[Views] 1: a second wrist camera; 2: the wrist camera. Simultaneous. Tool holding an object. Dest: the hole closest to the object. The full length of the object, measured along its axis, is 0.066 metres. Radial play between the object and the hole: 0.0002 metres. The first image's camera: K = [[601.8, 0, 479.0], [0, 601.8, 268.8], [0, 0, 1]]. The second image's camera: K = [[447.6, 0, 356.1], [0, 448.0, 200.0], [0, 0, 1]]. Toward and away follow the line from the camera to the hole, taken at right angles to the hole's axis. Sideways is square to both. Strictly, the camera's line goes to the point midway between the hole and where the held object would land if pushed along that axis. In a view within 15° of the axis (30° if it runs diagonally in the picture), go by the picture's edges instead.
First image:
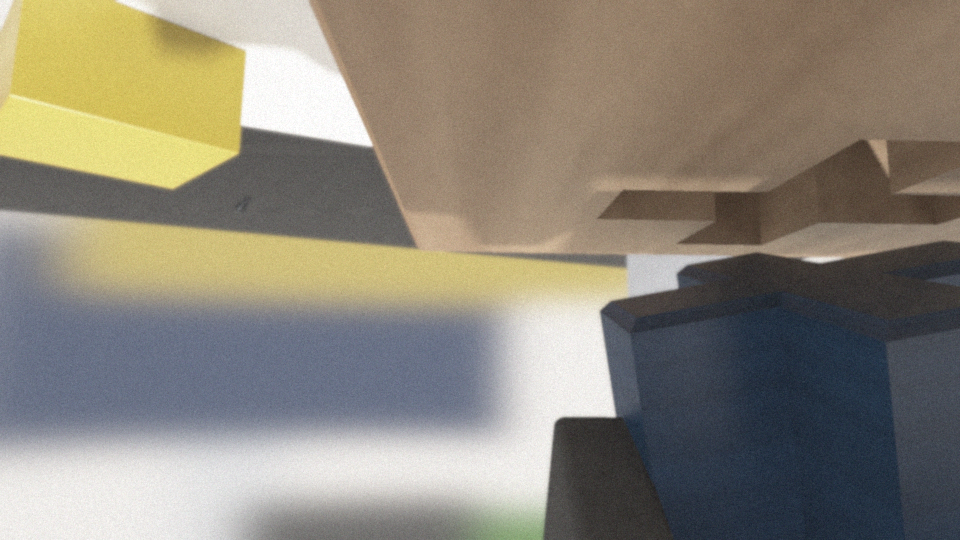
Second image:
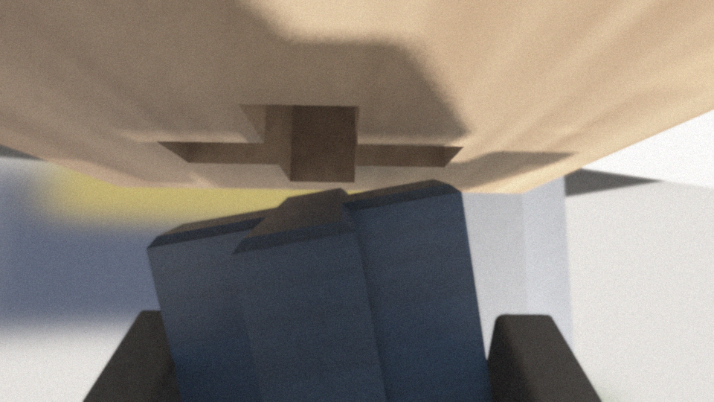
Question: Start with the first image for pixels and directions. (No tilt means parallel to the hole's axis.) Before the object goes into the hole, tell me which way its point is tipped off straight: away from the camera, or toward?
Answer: Toward

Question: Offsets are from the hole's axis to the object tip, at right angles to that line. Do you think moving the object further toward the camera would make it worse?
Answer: Yes

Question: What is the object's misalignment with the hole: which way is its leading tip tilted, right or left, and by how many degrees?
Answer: Left, 2.1 degrees

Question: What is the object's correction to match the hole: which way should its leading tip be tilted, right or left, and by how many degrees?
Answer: Right, 2.1 degrees
